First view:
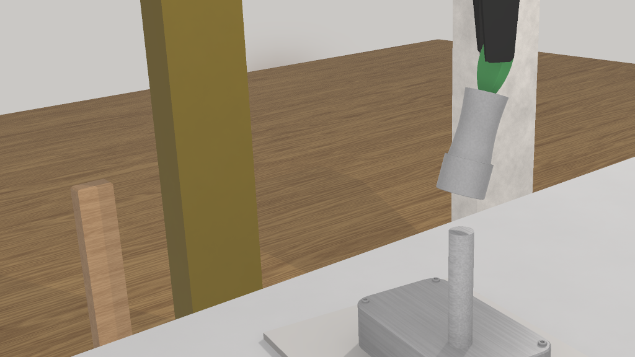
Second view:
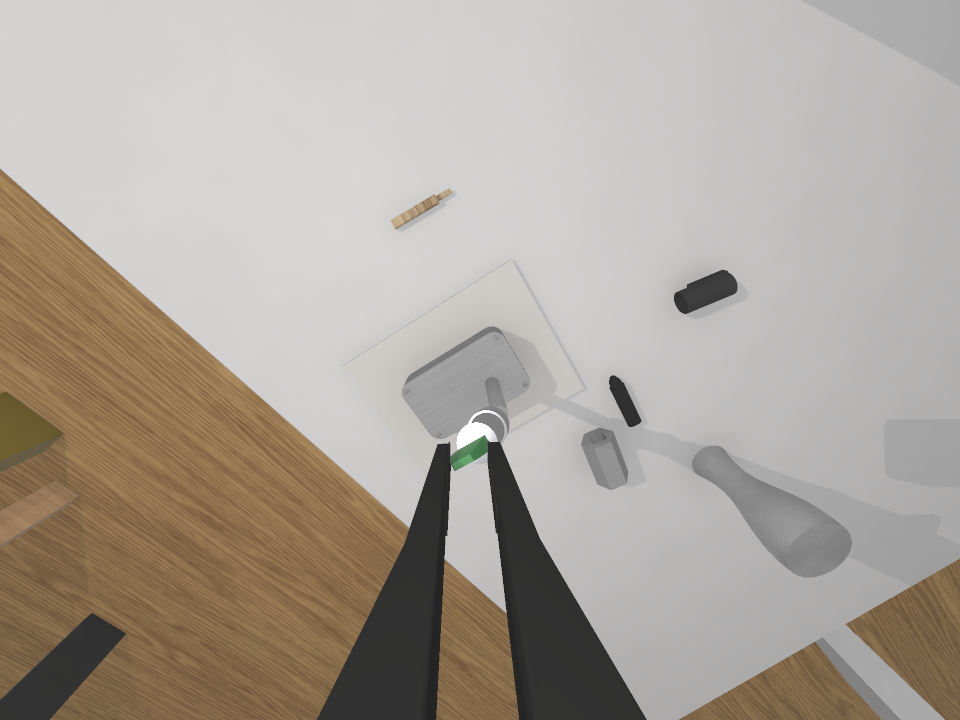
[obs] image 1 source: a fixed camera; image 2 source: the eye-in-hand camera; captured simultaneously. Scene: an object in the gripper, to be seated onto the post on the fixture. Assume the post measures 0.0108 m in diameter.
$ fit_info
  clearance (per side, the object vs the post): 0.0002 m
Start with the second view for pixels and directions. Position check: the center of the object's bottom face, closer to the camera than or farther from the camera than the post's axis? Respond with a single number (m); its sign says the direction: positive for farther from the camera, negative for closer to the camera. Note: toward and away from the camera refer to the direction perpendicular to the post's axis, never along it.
-0.0013

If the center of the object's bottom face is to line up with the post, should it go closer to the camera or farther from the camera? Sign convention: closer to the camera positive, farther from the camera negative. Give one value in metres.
-0.0013

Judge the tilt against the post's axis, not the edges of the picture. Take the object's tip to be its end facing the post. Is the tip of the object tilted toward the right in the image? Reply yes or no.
yes

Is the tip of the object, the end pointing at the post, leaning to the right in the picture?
Yes

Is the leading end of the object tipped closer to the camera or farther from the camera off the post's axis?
Farther
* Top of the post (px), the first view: (461, 230)
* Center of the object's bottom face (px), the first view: (460, 193)
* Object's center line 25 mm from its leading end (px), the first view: (475, 136)
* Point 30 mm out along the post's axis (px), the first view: (462, 163)
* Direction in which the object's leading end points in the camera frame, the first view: [-0.24, 0.97, 0.10]
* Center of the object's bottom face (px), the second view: (491, 424)
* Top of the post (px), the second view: (499, 413)
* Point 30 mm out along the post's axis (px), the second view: (505, 437)
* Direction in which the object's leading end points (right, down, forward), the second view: [0.17, -0.01, 0.98]
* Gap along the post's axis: 0.0148 m
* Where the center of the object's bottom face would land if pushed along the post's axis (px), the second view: (489, 413)
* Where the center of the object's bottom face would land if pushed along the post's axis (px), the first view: (459, 225)

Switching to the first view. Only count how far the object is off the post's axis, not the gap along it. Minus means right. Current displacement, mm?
0.7 mm

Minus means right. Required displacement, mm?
-0.7 mm
